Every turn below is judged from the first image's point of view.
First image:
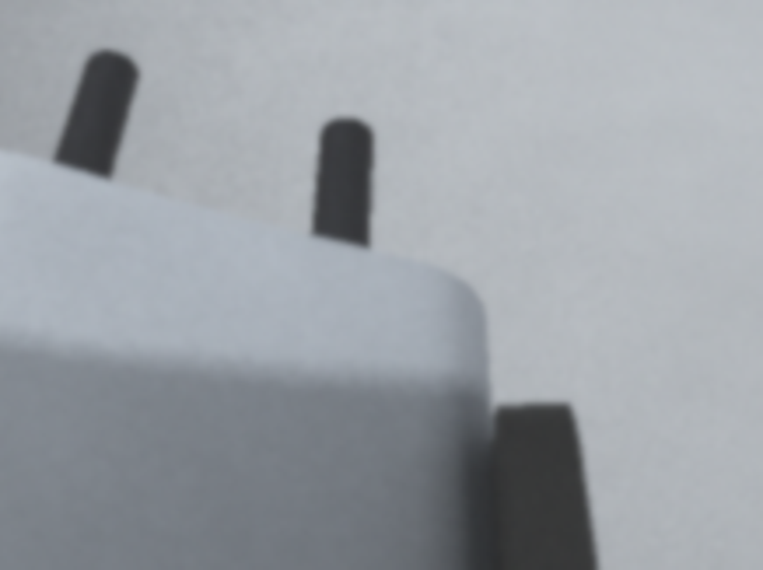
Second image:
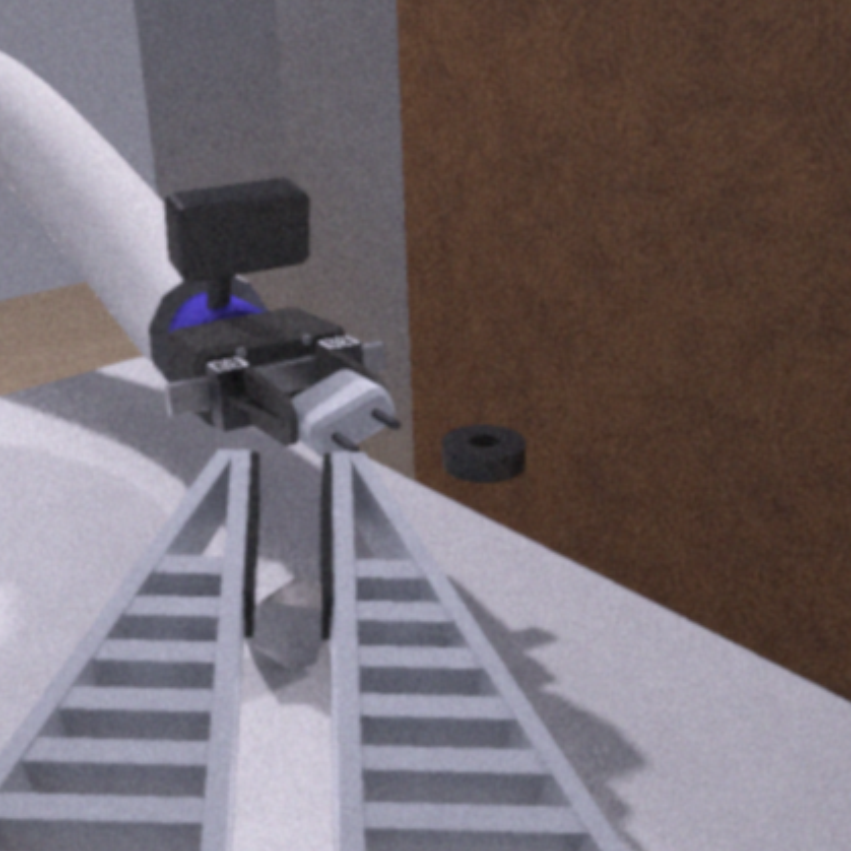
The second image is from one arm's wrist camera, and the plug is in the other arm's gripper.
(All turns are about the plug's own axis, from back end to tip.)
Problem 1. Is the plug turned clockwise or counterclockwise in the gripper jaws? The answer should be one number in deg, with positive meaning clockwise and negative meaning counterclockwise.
18
